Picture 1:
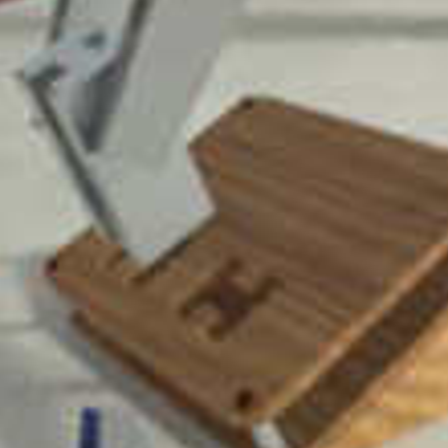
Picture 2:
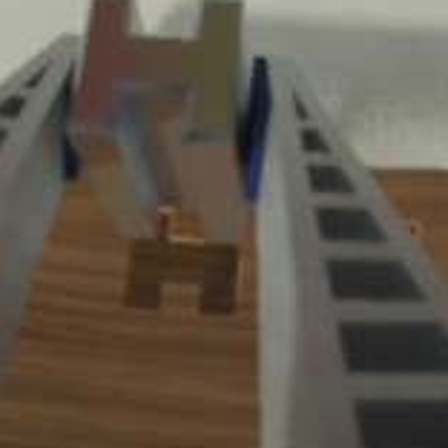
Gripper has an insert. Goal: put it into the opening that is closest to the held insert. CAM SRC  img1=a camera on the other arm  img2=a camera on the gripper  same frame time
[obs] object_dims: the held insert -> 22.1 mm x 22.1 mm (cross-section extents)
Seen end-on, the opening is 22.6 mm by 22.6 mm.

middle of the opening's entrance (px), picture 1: x=223, y=296
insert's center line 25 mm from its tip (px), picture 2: x=175, y=136
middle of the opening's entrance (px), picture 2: x=185, y=260
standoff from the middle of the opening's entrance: 29.9 mm
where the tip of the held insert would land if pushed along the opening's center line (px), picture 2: x=187, y=235
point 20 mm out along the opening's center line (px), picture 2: x=185, y=233
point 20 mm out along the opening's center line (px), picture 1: x=191, y=239
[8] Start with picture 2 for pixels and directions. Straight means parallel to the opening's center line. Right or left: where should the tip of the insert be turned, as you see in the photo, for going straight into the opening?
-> left
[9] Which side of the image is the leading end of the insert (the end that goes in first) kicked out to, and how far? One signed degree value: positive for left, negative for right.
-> -5°
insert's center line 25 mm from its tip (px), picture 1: x=117, y=147
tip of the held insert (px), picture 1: x=156, y=225
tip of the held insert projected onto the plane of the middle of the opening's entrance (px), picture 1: x=206, y=311
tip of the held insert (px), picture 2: x=188, y=187
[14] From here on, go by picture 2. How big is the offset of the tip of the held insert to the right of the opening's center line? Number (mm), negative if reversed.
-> 0.5
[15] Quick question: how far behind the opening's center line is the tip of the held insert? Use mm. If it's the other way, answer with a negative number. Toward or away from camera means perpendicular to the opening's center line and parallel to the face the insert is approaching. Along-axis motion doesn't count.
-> 6.0
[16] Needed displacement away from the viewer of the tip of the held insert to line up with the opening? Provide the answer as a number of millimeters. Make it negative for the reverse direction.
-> -6.0
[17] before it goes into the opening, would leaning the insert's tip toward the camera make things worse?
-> no
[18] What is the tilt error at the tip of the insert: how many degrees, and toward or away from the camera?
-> 2° away from the camera
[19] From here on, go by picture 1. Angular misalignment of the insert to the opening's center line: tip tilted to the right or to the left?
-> left
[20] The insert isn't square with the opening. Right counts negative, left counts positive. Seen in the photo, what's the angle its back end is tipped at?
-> -4°
